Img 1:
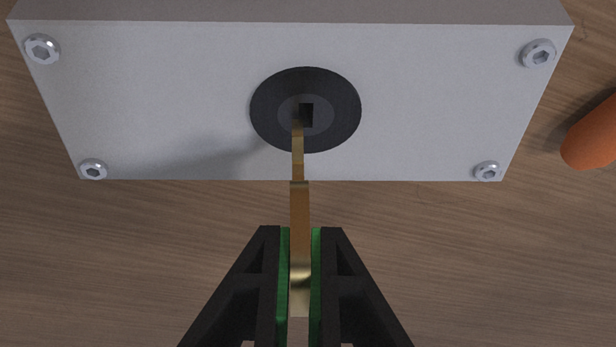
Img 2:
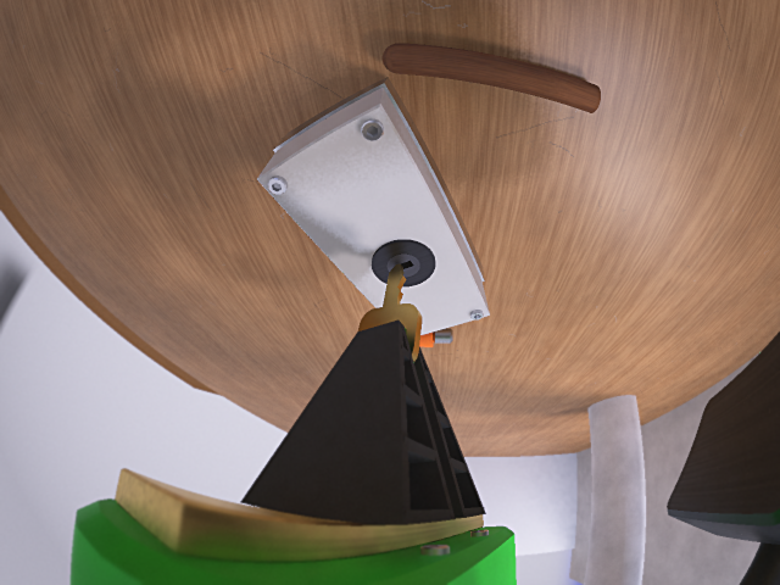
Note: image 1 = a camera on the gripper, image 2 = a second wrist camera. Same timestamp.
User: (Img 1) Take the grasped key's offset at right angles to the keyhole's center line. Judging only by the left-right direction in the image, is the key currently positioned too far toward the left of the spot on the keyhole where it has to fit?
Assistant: Yes
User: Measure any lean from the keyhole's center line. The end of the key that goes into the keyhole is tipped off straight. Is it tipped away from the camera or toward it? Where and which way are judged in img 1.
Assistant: toward
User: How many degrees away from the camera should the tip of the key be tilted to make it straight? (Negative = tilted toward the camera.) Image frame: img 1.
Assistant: 9.8°
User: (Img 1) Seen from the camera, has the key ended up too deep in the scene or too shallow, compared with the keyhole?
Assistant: Too deep
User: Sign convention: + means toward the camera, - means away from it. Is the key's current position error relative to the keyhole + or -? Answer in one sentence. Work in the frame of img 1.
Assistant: The error is -.
